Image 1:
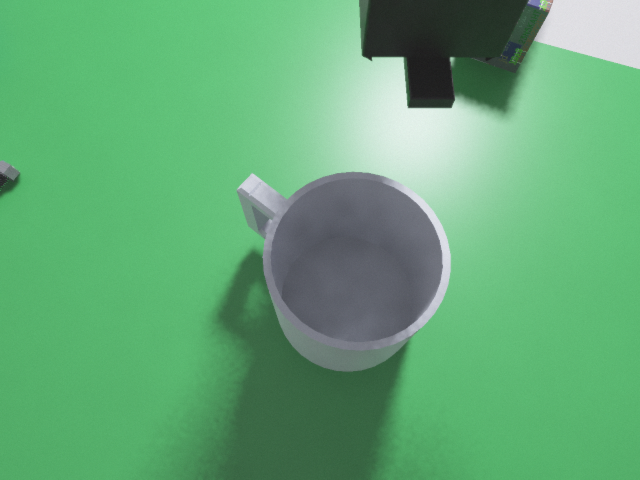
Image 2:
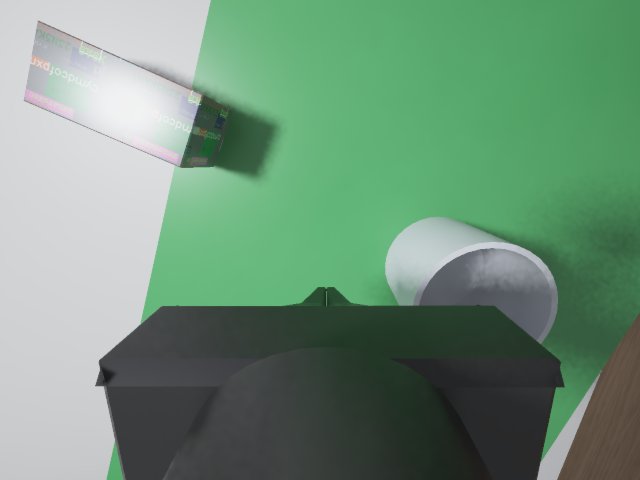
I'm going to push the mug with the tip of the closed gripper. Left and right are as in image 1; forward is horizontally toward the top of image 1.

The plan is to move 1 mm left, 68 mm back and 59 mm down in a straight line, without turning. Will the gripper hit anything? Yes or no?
Yes
